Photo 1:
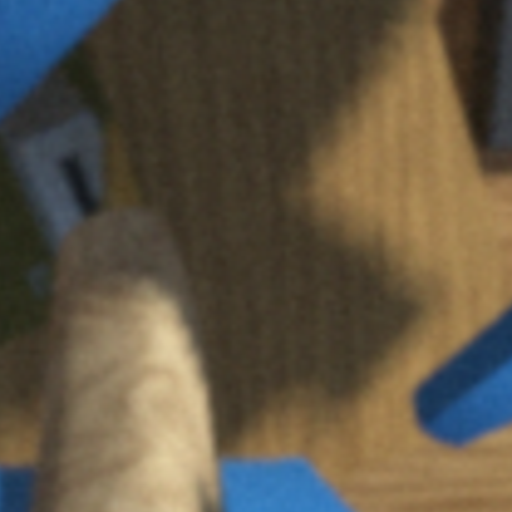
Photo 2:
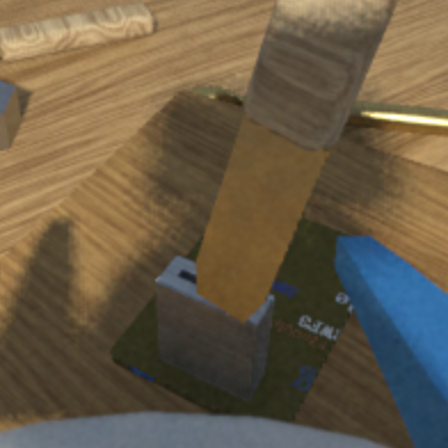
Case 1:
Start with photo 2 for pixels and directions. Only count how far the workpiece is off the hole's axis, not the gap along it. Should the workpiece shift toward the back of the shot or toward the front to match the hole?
Toward the back
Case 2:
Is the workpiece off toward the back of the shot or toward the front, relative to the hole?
Toward the front
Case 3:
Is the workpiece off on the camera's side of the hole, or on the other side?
the camera's side
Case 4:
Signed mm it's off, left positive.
-1.5 mm
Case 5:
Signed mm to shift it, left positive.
1.5 mm
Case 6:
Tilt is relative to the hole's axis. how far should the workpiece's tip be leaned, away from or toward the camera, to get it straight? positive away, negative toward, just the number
+7°
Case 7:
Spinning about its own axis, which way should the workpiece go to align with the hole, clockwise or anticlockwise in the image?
It should go anticlockwise.
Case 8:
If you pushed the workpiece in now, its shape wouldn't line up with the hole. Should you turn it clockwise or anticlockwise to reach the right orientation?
Turn it anticlockwise.
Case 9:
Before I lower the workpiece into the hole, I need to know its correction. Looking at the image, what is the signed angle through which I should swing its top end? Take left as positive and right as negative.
13°
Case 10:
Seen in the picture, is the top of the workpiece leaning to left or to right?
right
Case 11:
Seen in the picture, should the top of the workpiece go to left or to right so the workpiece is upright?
left
